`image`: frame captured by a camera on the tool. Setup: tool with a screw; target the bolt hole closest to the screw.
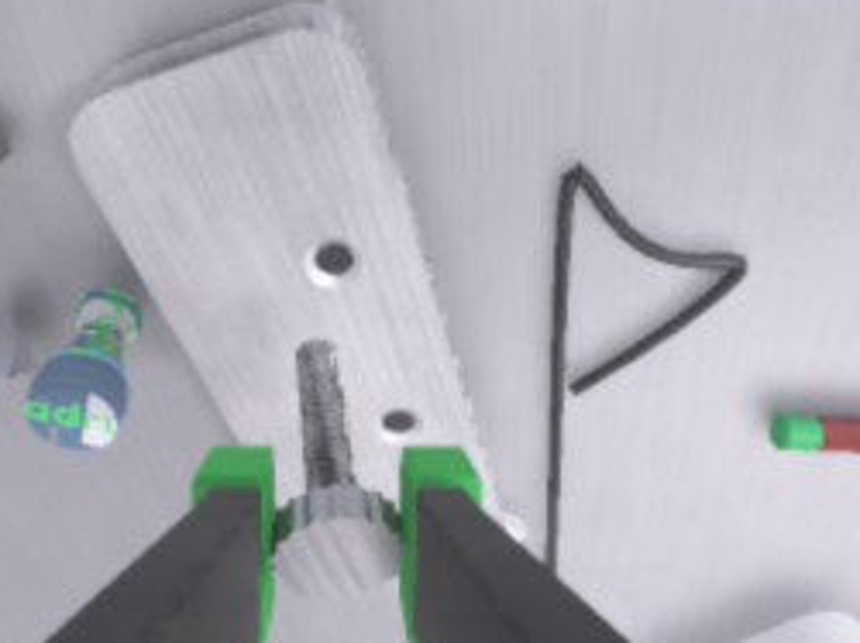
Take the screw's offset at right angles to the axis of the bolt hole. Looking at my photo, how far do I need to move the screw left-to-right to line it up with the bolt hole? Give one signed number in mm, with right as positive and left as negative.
+3.0 mm
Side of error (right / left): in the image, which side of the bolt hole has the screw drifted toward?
Left
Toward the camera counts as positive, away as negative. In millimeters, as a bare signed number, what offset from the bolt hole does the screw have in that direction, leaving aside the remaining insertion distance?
-2.4
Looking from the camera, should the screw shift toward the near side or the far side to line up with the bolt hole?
Near side
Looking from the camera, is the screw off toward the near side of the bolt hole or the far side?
Far side
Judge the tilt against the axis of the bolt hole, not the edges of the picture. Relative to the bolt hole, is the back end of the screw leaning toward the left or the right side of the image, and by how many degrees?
Toward the right side, 5 degrees
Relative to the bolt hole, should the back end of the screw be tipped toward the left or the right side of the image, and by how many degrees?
Toward the left side, 5 degrees
